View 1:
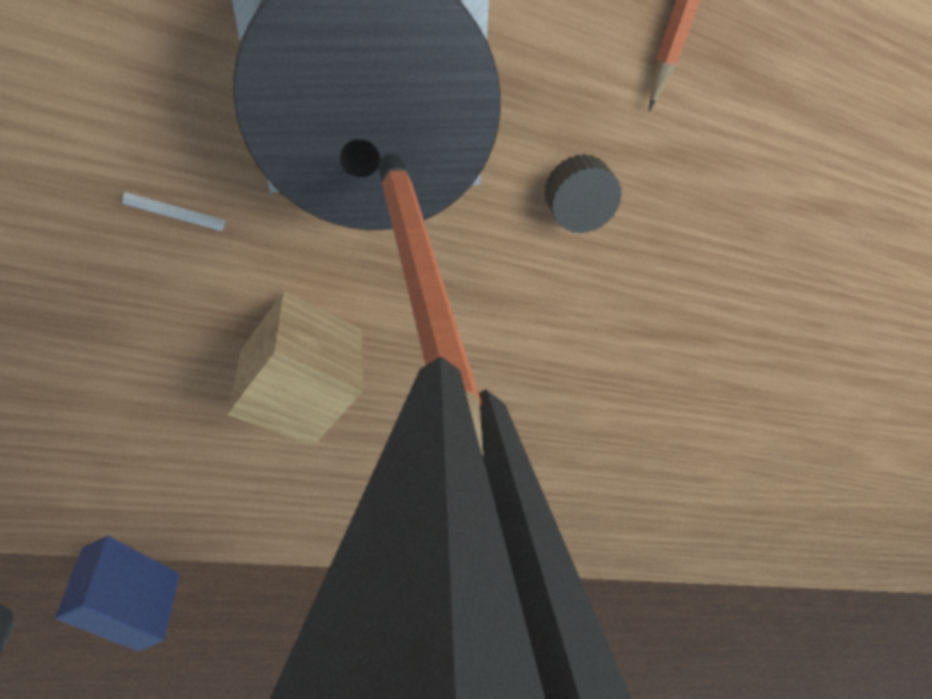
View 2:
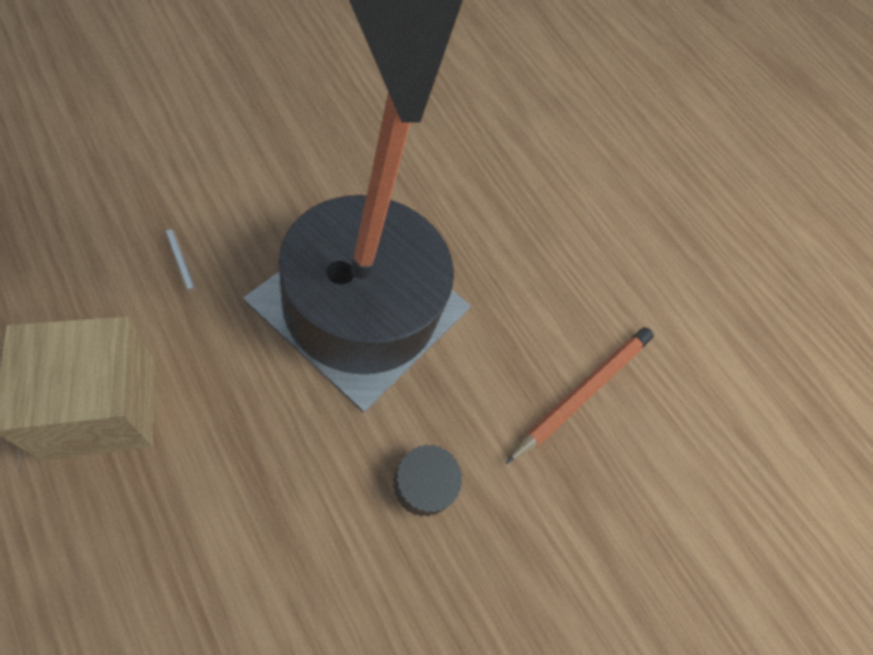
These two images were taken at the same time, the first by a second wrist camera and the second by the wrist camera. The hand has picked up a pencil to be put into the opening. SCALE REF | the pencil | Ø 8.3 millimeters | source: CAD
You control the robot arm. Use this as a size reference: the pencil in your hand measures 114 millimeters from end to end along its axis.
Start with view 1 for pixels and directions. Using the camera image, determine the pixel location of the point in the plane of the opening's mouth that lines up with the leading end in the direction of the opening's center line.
[390, 152]
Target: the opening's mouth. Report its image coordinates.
[360, 158]
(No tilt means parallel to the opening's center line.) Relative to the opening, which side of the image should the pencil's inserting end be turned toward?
Right
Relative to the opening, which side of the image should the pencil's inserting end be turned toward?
Right
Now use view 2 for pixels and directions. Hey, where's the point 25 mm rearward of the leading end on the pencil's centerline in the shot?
[368, 238]
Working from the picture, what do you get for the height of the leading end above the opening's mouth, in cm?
1.0
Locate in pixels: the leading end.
[360, 271]
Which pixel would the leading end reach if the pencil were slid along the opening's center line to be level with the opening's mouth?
[358, 284]
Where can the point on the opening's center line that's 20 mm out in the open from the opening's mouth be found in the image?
[343, 245]
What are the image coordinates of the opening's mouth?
[340, 272]
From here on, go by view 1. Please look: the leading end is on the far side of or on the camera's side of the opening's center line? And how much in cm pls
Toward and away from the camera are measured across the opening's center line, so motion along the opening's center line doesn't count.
0.2 cm to the camera's side
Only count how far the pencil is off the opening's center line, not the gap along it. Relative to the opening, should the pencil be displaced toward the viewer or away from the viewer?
Away from the viewer
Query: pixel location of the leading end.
[392, 165]
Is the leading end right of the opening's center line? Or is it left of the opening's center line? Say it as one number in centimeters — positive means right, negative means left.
0.9
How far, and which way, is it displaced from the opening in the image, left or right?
9 mm right
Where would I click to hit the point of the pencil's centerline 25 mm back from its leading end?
[403, 206]
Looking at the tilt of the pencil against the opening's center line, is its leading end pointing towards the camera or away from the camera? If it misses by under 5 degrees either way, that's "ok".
ok
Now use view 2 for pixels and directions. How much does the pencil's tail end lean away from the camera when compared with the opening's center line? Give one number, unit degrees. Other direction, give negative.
-4
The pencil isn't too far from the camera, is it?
No, it isn't.
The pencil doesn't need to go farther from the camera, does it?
Yes, it does.
